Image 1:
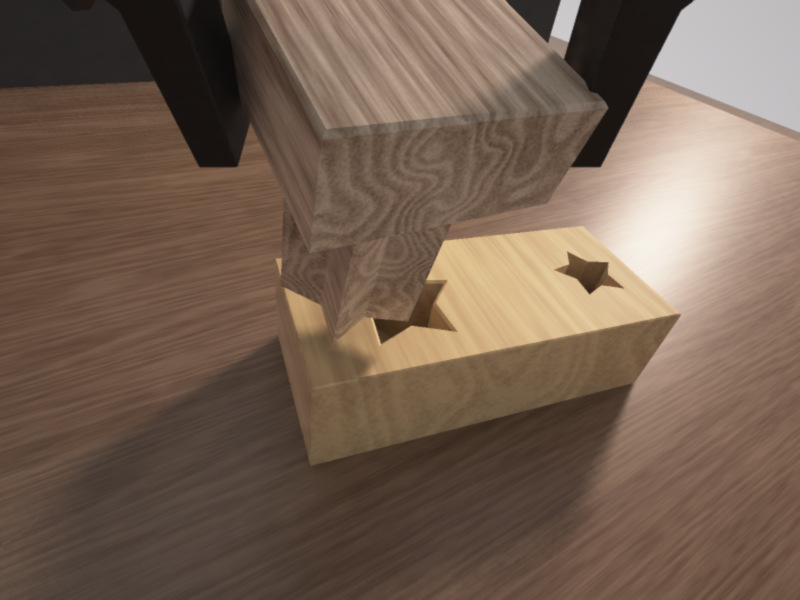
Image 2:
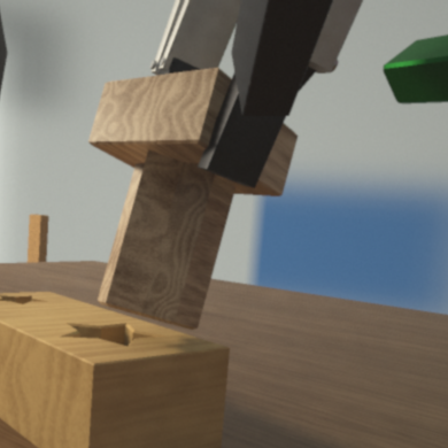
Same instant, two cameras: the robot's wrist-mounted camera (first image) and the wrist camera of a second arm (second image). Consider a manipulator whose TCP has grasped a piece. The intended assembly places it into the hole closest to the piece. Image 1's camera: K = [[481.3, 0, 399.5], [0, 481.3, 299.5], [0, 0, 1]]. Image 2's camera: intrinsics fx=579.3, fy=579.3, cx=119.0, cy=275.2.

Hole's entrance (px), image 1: (399, 300)
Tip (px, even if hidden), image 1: (349, 289)
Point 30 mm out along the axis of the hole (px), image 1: (410, 233)
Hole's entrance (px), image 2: (109, 332)
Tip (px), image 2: (144, 316)
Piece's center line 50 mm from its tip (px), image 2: (176, 199)
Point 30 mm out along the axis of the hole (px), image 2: (113, 264)
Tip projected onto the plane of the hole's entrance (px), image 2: (142, 342)
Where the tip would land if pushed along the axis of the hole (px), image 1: (347, 312)
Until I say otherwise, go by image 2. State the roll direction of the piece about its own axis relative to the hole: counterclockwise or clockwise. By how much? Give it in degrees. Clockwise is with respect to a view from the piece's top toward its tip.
Counterclockwise, 8°
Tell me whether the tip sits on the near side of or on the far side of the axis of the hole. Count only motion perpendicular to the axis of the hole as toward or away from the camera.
Near side
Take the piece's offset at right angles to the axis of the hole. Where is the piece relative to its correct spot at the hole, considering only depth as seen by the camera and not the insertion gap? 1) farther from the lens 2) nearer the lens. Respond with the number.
2
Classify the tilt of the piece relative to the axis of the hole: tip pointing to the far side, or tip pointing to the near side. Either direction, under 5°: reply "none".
Near side
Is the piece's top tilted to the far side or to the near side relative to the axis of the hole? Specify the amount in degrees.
Far side, 10°
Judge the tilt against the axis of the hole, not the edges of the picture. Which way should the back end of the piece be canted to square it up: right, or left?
It should be canted left.
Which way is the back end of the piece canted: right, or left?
It's canted right.
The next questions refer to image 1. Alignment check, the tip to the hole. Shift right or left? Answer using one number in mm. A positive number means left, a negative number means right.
-18.3
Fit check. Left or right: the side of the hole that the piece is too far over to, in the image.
Left
